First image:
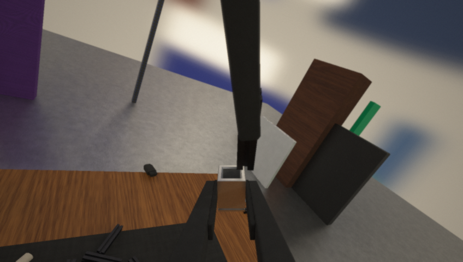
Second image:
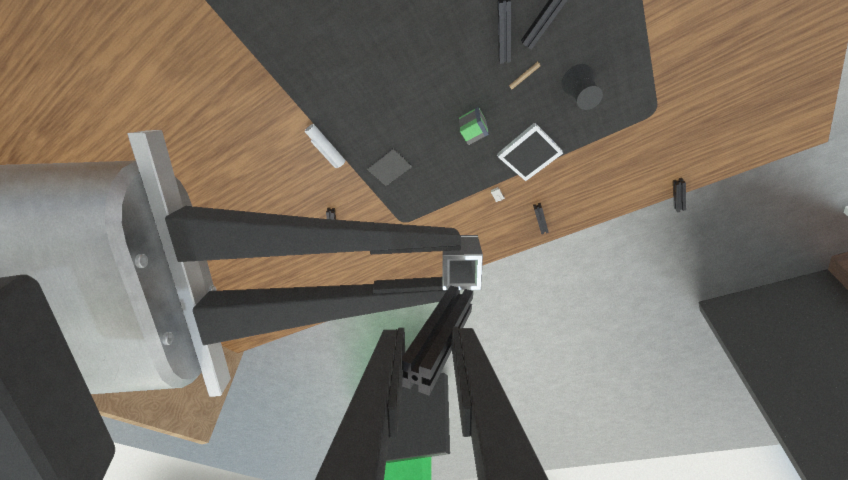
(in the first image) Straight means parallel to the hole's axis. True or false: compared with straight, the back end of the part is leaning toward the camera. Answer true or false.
true

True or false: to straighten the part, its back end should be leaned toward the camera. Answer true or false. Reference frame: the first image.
false

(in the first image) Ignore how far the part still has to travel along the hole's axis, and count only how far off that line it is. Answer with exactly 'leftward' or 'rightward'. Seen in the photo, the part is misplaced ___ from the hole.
rightward

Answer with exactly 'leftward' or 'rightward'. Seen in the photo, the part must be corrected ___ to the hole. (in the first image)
leftward

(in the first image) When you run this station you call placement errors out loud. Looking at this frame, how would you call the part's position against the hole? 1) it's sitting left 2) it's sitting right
2
